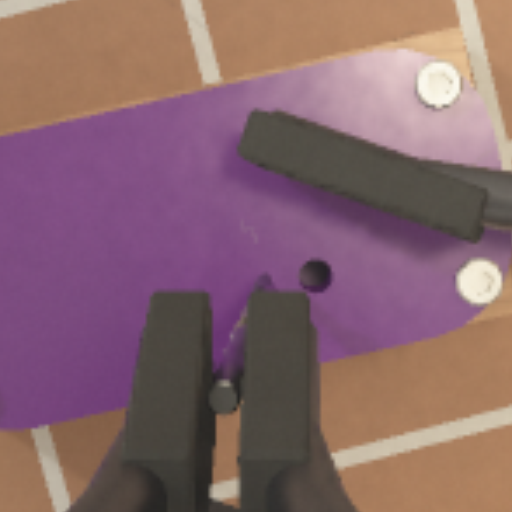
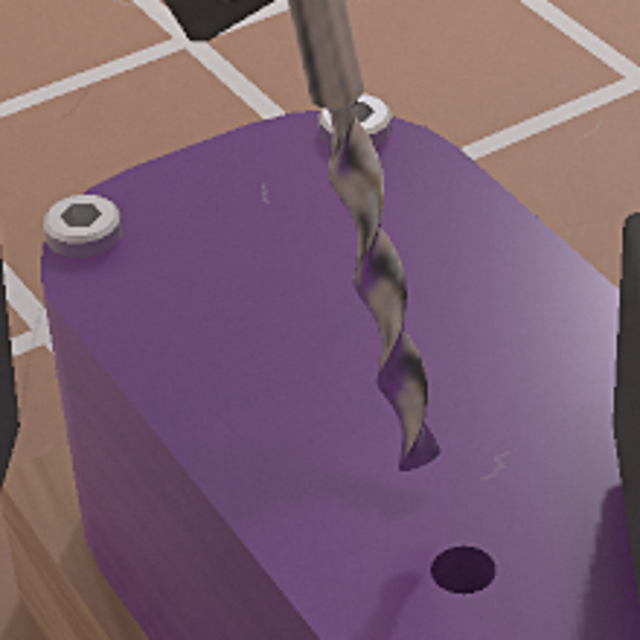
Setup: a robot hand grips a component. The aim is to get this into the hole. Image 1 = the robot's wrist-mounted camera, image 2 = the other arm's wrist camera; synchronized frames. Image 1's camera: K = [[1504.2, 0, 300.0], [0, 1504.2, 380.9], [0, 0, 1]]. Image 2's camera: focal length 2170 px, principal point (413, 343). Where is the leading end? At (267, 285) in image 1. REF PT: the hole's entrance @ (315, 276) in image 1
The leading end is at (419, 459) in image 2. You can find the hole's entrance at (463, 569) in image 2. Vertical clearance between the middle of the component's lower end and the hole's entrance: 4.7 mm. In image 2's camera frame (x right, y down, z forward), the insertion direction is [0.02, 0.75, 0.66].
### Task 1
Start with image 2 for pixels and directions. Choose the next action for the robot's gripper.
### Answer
Swing the component's back end 8.4 deg right, pivoting on its leading end. Move the component 2.7 mm right and 5.2 mm to the near side. Then slide it straight in.
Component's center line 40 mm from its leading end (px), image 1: (234, 370)
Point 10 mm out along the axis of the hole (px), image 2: (462, 454)
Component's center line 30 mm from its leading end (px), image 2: (329, 56)
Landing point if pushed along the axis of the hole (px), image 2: (420, 511)
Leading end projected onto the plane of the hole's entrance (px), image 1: (267, 282)
